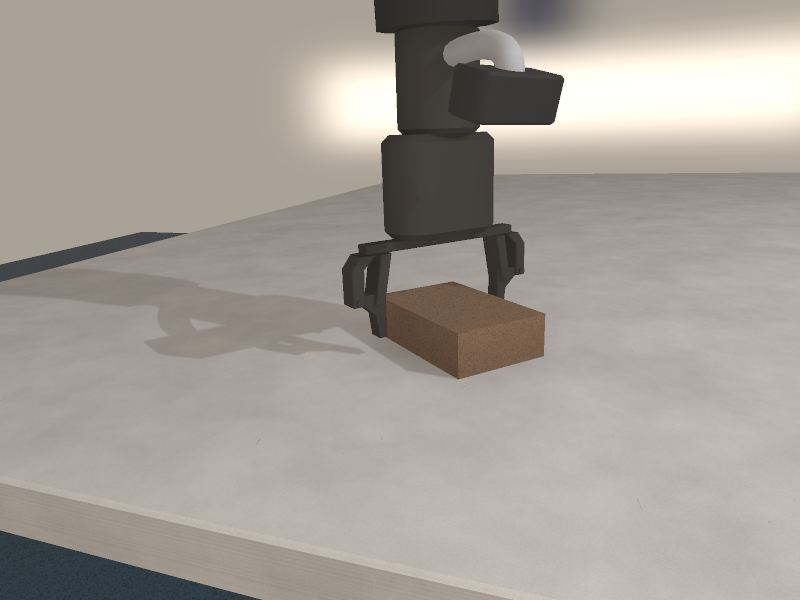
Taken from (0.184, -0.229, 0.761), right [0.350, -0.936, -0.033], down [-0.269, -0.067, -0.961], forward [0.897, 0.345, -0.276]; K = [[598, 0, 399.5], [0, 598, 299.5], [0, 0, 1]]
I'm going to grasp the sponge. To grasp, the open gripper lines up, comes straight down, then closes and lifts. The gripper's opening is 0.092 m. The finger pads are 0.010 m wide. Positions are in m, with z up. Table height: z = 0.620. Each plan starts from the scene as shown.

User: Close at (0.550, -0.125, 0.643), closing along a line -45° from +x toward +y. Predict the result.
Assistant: It's held firmly, and lifts cleanly.

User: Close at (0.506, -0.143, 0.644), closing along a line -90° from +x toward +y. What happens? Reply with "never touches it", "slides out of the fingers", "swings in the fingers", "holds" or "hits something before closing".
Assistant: slides out of the fingers

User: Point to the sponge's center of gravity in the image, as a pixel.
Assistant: (455, 323)

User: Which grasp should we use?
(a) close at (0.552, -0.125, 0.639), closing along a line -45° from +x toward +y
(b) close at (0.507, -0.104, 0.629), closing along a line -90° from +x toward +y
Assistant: (a)

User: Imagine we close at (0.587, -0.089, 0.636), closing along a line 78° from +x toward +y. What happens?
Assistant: A finger hits the sponge on the way in.

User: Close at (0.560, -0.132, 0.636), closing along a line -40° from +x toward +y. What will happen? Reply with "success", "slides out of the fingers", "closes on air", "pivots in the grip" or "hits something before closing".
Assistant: success

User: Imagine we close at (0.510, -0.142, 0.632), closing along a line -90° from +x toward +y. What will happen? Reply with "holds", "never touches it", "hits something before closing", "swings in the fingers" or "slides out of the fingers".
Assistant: slides out of the fingers

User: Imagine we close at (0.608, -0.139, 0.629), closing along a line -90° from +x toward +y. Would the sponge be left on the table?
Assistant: Yes

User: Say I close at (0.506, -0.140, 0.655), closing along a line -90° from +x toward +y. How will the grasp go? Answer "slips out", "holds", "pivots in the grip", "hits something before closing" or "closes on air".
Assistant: closes on air

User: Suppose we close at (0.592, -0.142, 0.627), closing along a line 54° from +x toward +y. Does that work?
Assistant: No.
